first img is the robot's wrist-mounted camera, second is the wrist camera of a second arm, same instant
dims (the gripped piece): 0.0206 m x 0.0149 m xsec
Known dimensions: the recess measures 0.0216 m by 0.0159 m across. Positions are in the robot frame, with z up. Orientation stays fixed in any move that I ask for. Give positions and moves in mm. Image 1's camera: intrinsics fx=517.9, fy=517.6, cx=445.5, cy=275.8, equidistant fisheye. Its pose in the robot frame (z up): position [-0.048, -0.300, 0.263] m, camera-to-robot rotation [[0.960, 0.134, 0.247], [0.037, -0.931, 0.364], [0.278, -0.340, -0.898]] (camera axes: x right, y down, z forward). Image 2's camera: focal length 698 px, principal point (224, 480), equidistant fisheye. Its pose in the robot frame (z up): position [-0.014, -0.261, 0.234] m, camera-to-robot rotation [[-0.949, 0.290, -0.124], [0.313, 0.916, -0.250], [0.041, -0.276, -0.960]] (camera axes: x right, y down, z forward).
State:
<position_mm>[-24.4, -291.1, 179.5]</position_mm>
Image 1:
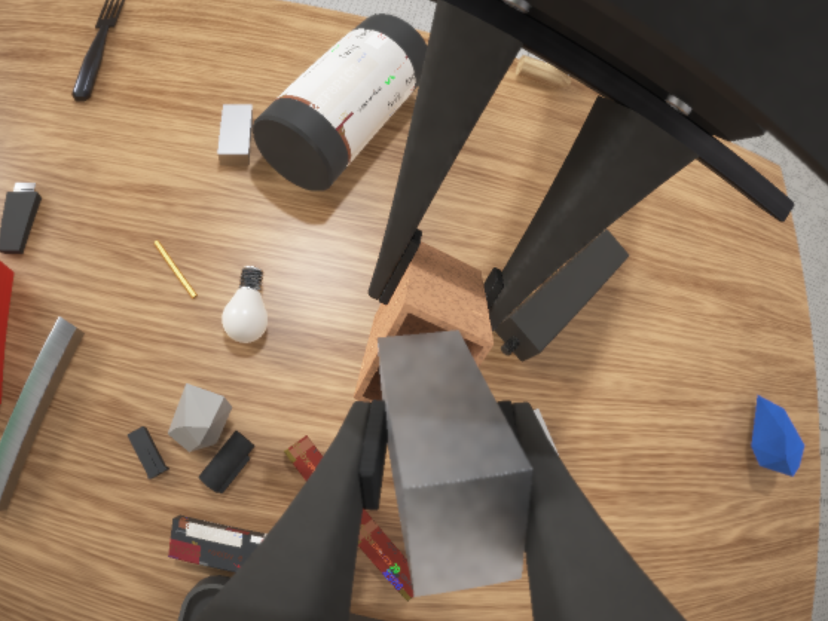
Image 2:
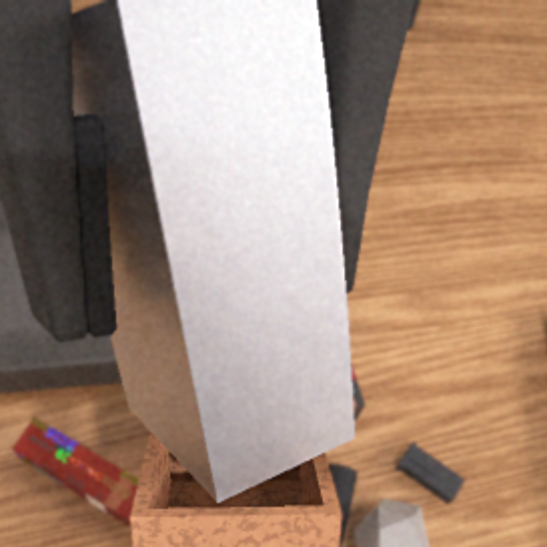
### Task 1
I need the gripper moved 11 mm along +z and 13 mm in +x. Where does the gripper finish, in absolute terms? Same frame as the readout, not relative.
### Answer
[-11.4, -291.1, 190.5]
